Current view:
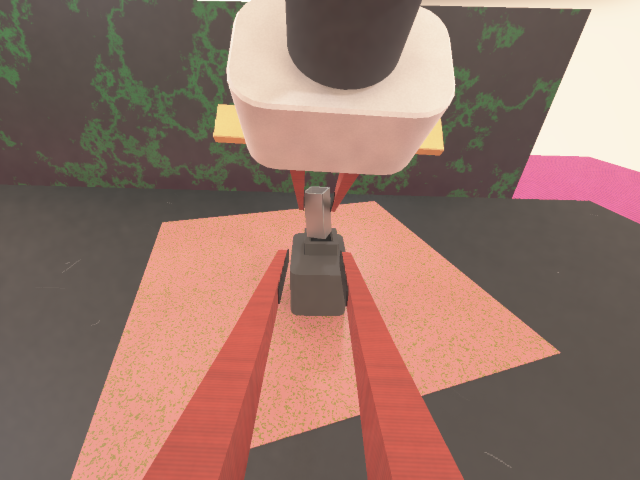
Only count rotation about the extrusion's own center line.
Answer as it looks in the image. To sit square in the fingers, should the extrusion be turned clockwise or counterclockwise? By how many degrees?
23.8° counterclockwise
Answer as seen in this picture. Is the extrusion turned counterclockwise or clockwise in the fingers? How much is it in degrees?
23.8° clockwise
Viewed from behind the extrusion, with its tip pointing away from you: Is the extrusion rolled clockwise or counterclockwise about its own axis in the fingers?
Clockwise
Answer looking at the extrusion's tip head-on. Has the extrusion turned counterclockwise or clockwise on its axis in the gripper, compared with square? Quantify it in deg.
23.8° counterclockwise
